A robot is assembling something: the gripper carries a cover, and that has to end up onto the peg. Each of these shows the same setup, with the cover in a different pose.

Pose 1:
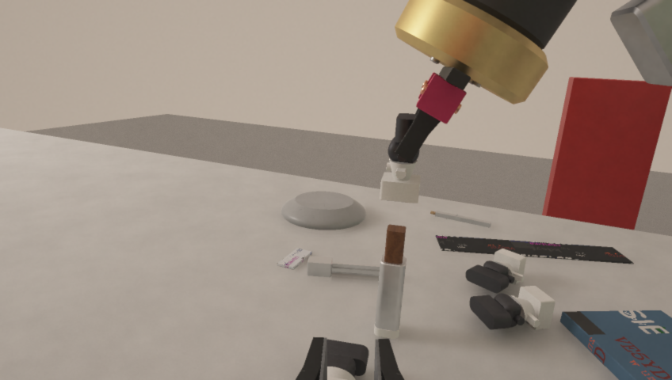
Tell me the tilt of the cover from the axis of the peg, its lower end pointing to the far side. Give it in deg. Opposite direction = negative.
0.0
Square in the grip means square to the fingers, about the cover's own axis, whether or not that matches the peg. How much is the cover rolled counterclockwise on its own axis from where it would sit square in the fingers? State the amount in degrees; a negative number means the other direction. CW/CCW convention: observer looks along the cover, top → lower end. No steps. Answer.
0.0
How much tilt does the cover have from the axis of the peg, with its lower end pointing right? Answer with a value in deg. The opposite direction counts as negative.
0.0
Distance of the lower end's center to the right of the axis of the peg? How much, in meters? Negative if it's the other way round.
0.0000
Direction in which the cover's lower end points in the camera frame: [-0.05, 0.96, 0.29]

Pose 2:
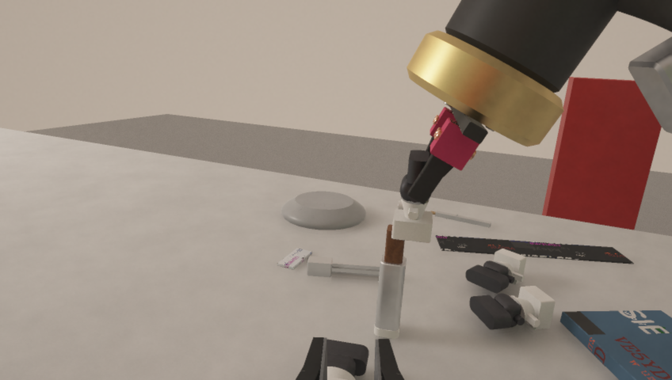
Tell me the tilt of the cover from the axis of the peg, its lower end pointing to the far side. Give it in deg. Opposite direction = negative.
0.4
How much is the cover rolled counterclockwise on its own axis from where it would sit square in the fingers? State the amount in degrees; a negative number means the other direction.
-0.2
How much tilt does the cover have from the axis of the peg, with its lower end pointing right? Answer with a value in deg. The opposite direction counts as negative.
0.3
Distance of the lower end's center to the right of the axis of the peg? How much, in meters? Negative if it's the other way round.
0.0089
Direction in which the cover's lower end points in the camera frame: [-0.04, 0.95, 0.29]

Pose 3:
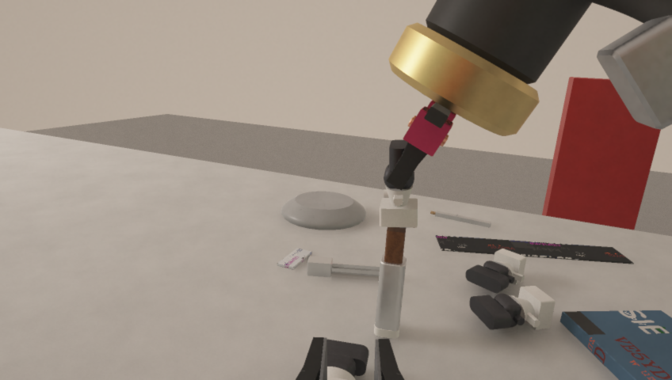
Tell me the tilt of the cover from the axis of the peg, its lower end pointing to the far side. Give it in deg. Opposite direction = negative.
-0.1
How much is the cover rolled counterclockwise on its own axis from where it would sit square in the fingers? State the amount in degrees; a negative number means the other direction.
7.3
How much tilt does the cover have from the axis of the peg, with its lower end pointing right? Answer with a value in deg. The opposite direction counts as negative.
4.7
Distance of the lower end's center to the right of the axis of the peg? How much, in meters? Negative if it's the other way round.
0.0010
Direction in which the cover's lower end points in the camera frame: [0.03, 0.96, 0.27]

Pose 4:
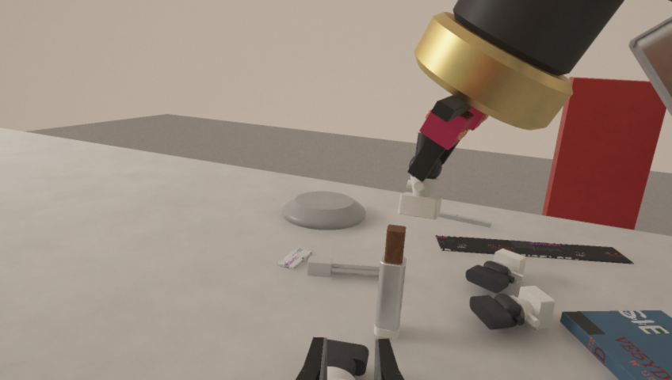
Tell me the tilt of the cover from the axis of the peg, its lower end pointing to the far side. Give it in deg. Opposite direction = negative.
-11.5
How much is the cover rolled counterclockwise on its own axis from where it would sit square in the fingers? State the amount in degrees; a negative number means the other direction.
8.7
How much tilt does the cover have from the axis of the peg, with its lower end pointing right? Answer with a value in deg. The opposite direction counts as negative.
-1.8
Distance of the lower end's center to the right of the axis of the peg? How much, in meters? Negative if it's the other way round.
0.0123
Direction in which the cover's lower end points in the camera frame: [-0.12, 0.99, 0.10]

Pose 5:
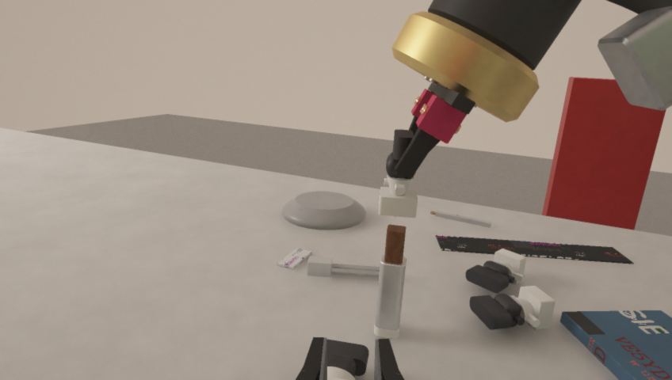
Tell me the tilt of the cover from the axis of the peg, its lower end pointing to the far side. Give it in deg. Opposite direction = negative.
0.0
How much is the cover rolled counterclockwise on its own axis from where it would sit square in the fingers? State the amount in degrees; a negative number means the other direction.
0.0
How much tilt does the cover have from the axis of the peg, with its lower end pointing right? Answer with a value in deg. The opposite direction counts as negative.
0.0
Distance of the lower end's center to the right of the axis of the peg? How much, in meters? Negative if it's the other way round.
-0.0009
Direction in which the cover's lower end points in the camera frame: [-0.05, 0.96, 0.29]
